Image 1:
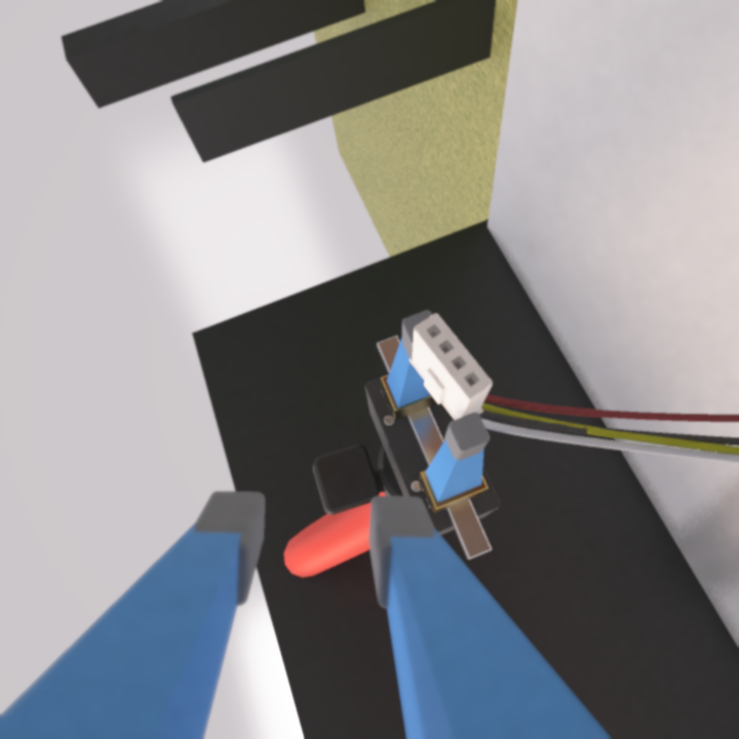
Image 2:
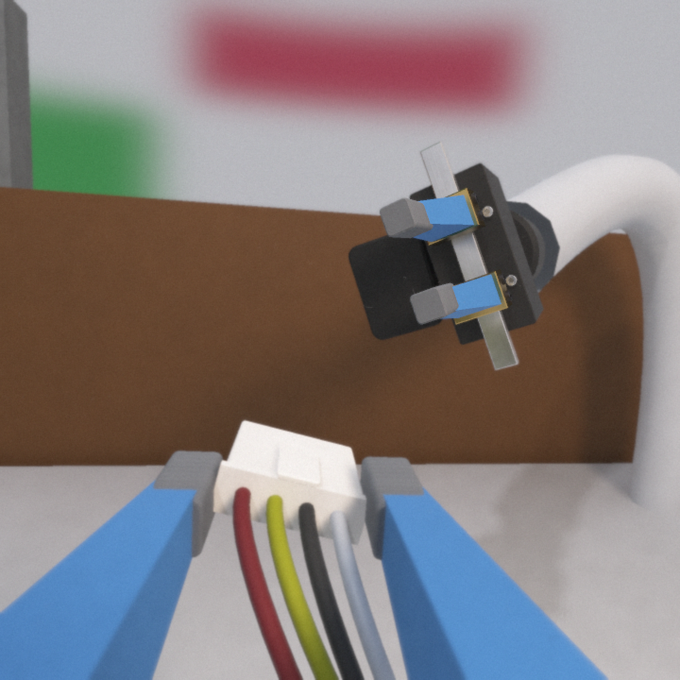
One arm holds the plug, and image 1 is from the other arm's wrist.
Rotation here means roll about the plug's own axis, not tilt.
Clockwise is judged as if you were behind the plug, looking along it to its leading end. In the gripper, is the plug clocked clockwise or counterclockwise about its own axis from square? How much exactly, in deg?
Clockwise, 13°
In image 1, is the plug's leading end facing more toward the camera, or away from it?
Toward
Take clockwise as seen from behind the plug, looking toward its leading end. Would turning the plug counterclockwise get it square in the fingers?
Yes
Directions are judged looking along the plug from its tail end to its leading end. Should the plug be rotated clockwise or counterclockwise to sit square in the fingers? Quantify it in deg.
Counterclockwise, 13°
